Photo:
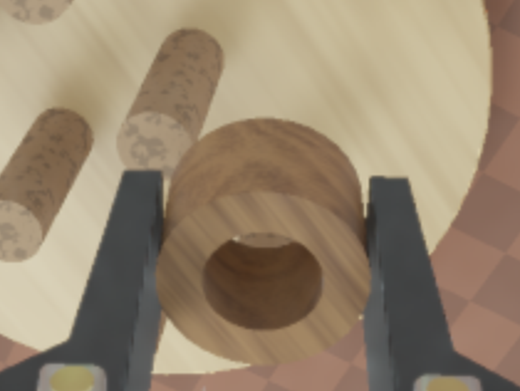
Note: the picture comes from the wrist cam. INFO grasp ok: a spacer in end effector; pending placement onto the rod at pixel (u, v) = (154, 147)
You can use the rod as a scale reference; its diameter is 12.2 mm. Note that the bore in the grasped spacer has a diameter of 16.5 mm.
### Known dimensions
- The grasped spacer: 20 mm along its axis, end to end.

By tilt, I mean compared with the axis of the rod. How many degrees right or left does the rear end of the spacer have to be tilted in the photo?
6° left.

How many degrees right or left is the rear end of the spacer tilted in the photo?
6° right.

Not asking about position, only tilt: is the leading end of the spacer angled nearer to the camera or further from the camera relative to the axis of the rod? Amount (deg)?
nearer, 1°

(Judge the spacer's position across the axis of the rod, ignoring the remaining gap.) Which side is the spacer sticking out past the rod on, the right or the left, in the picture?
right

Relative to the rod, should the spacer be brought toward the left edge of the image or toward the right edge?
It should be brought toward the left edge.
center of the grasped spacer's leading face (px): (265, 202)
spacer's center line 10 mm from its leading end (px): (264, 240)
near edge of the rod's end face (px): (163, 114)
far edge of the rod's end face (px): (145, 179)
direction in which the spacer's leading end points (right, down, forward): [0.02, -0.55, 0.83]

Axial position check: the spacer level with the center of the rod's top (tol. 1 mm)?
no
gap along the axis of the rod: 0.0116 m
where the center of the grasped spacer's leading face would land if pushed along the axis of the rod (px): (273, 166)
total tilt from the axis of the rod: 6°
